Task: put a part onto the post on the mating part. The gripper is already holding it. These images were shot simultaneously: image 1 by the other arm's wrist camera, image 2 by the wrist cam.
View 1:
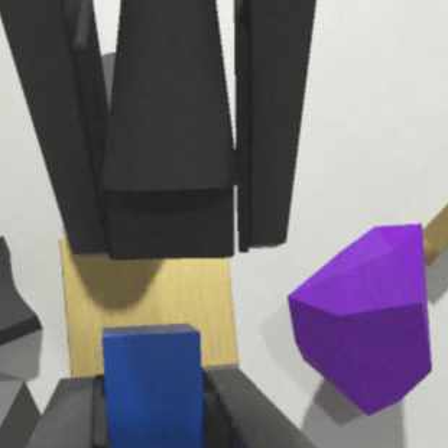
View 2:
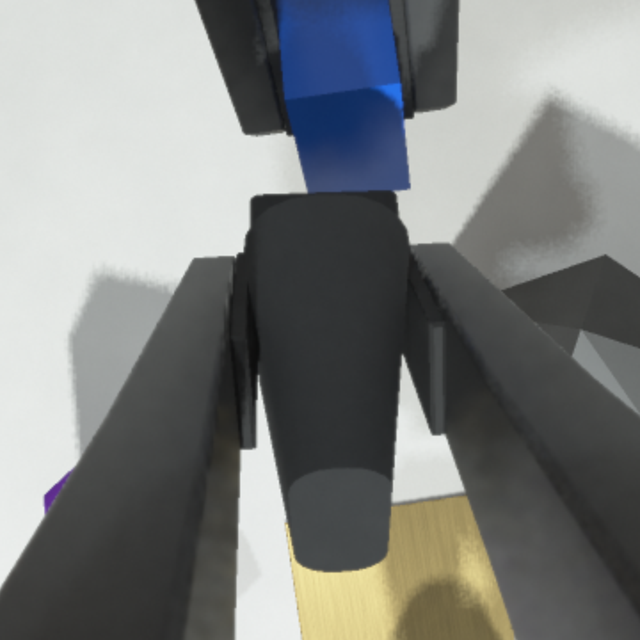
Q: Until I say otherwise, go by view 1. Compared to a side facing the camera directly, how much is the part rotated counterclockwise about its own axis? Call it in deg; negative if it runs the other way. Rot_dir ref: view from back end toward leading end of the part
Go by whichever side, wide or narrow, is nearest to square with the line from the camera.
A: -3
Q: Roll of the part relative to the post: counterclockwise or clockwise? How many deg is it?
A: clockwise, 7°
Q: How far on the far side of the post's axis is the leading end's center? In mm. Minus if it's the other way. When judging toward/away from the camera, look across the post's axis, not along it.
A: 8
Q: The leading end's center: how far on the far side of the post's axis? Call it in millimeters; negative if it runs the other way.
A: 8
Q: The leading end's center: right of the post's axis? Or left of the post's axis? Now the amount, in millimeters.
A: right, 5 mm
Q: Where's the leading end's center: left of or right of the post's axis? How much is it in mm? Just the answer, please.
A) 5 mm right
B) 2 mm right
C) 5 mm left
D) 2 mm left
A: A
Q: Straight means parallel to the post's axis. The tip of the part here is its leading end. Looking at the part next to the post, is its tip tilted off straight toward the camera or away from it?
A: Its tip is tilted off away from the camera.
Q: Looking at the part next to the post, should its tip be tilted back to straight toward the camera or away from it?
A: Its tip should be tilted back toward the camera.
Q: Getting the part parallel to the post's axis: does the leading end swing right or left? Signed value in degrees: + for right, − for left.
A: 1
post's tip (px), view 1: [148, 329]
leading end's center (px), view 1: [176, 248]
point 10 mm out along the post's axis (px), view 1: [144, 265]
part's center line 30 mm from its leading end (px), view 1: [172, 43]
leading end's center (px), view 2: [325, 259]
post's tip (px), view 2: [352, 147]
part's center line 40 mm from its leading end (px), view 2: [340, 512]
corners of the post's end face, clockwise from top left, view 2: [284, 99], [400, 82], [410, 189], [310, 203]
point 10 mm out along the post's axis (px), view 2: [358, 206]
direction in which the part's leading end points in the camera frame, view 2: [-0.07, -0.83, 0.55]
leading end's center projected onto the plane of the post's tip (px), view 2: [318, 187]
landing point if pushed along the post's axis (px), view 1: [180, 324]
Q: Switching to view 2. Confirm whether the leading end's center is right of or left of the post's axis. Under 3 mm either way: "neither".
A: left
